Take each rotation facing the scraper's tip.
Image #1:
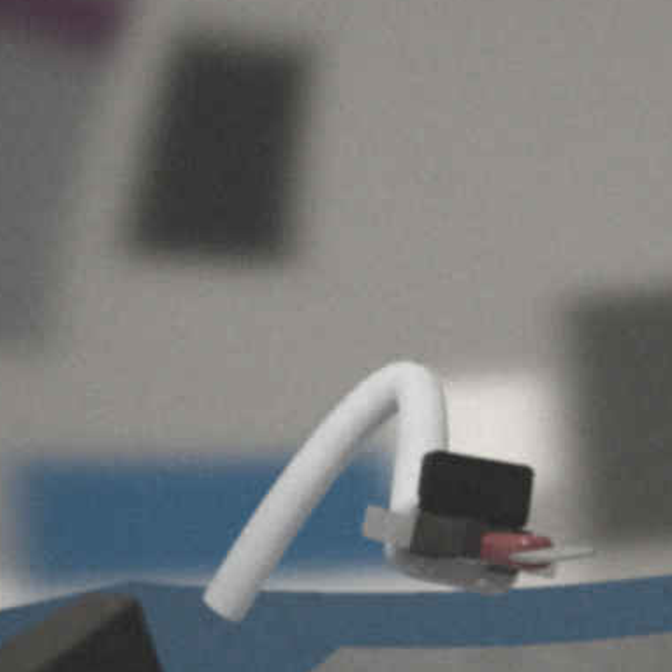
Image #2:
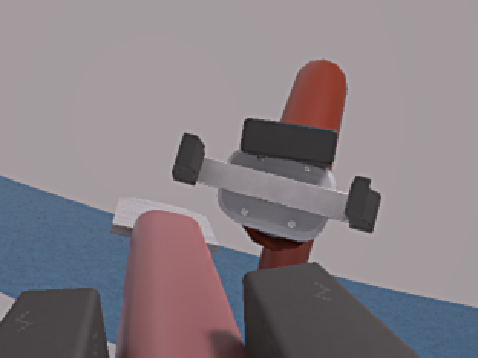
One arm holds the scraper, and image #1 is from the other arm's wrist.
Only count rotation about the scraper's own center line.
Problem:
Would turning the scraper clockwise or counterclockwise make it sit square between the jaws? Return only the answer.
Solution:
Clockwise

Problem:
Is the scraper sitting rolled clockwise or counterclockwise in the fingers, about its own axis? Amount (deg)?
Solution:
Counterclockwise, 18 degrees

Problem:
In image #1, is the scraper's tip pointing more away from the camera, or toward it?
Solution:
Toward
